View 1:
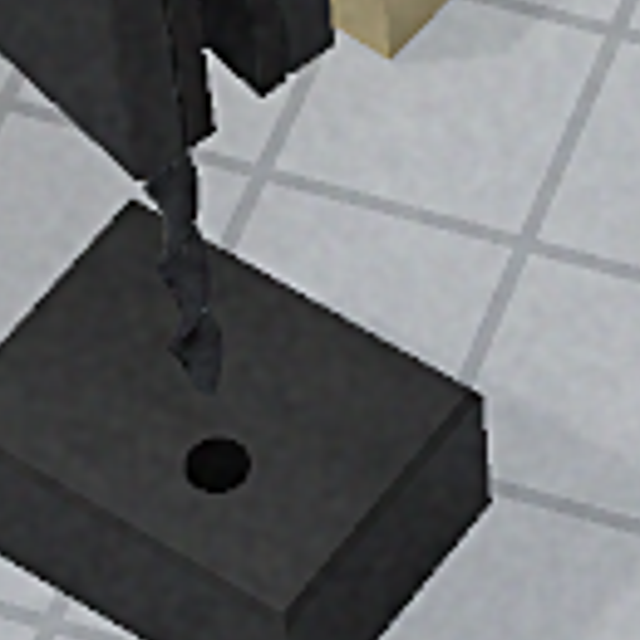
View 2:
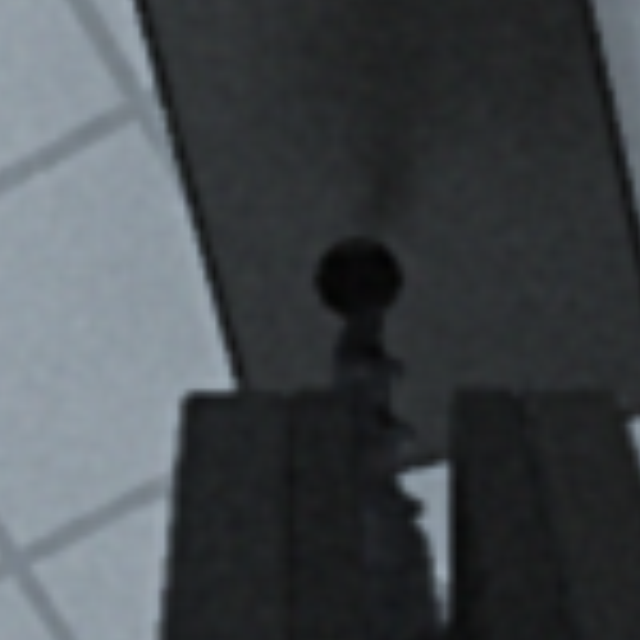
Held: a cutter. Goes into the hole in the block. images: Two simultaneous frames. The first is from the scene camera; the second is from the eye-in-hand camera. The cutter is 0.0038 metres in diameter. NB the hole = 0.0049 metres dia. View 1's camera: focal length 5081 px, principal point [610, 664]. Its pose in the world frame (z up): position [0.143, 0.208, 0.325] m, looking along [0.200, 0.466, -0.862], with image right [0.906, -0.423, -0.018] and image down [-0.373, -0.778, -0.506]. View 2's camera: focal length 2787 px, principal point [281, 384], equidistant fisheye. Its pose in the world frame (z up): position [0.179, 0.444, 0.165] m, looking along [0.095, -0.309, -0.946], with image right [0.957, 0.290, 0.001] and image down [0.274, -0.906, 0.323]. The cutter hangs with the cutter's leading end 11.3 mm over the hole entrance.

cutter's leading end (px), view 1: [200, 375]
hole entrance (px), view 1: [217, 465]
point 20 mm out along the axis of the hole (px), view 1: [193, 309]
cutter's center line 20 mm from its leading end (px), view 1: [175, 210]
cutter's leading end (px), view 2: [364, 334]
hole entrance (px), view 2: [358, 279]
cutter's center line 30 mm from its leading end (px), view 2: [388, 556]
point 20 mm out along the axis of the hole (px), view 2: [369, 397]
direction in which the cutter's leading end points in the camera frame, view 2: [0.00, -0.32, 0.95]
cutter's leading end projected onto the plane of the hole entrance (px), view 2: [358, 272]
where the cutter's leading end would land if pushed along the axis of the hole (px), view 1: [214, 461]

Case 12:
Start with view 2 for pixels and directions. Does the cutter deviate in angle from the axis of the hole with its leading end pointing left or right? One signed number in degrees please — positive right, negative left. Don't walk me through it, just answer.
0

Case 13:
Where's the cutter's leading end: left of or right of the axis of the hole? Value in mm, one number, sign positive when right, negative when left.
0
